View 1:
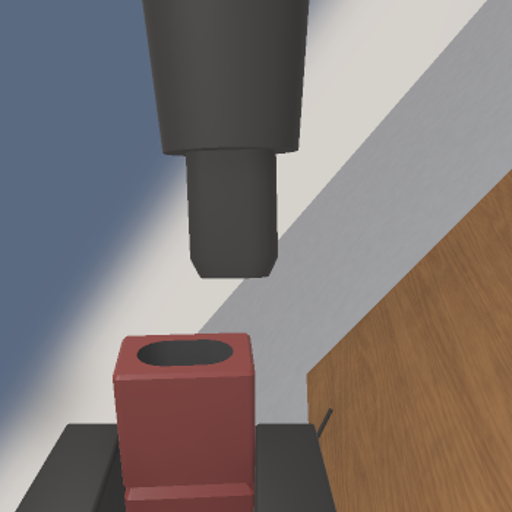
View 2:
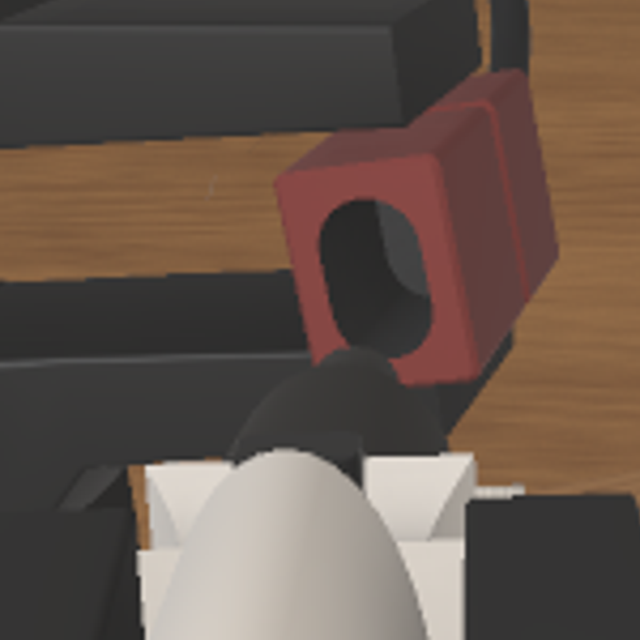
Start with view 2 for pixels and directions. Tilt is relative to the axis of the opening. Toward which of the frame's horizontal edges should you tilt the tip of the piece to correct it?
Toward the top edge

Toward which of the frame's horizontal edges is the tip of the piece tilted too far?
Toward the bottom edge

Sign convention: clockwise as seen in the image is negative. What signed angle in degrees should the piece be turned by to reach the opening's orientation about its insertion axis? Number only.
9

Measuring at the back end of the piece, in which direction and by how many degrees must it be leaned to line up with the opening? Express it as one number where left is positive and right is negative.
+13°

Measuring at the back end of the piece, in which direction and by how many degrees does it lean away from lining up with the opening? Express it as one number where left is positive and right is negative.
-13°

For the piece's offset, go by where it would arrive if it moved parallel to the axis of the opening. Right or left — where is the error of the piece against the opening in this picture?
Right

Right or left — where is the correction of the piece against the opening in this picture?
Left

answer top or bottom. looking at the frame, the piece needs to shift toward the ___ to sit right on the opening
top
